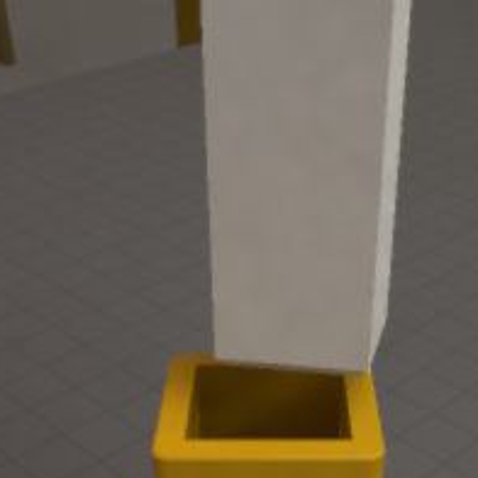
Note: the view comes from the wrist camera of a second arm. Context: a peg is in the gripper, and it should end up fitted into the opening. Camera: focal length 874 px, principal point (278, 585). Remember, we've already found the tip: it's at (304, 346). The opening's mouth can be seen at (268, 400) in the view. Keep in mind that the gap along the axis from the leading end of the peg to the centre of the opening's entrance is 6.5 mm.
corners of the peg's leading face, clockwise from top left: (257, 319), (375, 329), (359, 376), (227, 364)
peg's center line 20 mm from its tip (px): (308, 182)
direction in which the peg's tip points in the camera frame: [0.00, 0.81, 0.59]
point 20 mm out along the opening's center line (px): (267, 248)
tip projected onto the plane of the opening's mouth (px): (303, 391)
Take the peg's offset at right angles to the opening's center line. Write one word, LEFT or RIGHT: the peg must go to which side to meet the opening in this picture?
LEFT
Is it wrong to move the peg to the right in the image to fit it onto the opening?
Yes
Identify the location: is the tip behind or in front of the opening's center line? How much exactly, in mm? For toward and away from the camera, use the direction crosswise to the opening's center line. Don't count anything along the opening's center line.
3 mm behind
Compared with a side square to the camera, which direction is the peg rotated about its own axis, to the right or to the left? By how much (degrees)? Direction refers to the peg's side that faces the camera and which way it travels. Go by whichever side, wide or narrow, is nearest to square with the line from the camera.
10° left
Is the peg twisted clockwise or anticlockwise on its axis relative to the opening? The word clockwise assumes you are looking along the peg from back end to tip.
clockwise
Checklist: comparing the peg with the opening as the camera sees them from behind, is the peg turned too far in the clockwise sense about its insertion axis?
Yes
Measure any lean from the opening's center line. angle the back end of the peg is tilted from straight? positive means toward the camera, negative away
-4°
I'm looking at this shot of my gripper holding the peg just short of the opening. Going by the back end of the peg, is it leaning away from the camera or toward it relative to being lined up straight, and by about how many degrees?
Away from the camera, 4°
